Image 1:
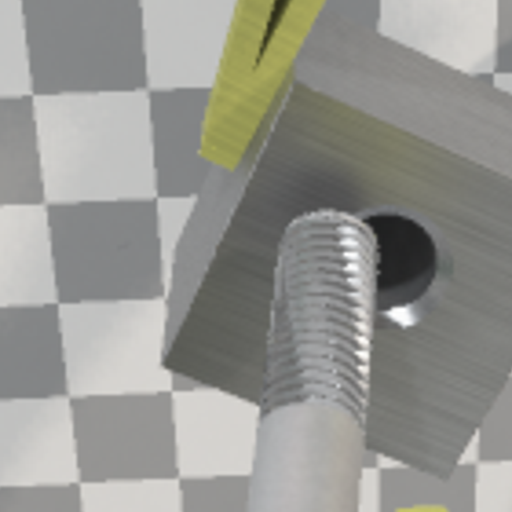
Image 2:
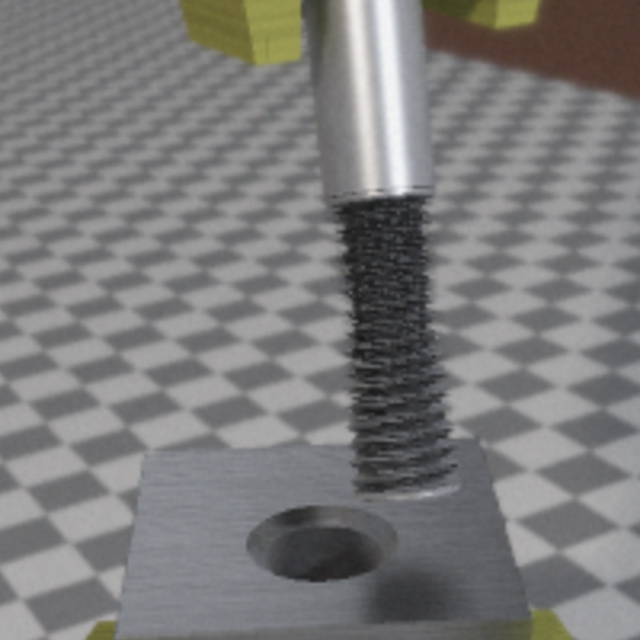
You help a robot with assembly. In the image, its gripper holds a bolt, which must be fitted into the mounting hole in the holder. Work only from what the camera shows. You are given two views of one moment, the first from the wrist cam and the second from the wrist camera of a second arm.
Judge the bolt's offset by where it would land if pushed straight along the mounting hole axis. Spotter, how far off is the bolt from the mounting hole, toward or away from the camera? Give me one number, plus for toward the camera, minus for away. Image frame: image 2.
+1.6 mm
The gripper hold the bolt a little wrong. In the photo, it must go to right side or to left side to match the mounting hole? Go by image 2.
Left side
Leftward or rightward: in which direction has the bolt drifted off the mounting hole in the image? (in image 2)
Rightward
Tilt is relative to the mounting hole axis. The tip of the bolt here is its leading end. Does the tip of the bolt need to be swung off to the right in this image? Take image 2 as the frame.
No.
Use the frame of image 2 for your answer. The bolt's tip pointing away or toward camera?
toward
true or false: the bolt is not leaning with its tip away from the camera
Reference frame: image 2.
true
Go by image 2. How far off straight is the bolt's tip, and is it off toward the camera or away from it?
20°, toward the camera
